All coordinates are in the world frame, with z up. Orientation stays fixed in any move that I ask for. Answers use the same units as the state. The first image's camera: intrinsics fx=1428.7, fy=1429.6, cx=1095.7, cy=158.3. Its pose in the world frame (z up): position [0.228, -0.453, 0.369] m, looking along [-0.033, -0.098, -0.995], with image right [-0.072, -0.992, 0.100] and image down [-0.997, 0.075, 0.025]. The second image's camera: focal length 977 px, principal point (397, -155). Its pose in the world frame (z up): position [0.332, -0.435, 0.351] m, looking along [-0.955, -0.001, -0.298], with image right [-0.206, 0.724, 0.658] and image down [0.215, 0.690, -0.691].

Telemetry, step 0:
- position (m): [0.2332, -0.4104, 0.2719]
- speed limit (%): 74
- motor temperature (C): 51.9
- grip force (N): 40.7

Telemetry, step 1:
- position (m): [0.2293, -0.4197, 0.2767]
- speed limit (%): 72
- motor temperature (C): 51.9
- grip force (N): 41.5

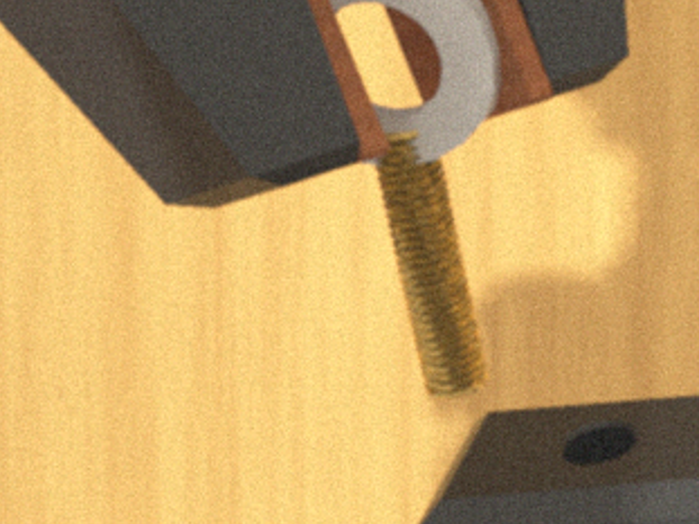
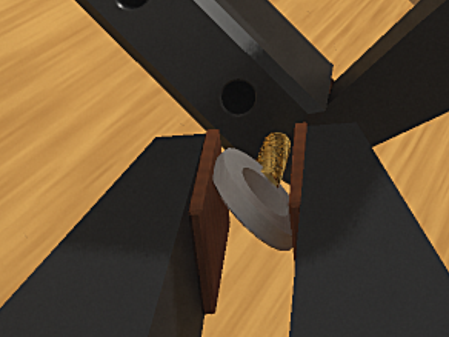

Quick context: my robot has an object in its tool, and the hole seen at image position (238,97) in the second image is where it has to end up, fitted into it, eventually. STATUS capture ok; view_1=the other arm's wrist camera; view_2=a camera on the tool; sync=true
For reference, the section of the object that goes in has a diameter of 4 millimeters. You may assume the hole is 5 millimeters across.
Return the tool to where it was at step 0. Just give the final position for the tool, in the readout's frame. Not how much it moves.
[0.2332, -0.4104, 0.2719]
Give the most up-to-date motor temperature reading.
51.9 C
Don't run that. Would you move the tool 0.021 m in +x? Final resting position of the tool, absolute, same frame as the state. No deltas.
[0.2503, -0.4197, 0.2767]
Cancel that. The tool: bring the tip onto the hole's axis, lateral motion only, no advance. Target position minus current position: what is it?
[0.0001, -0.0083, -0.0003]
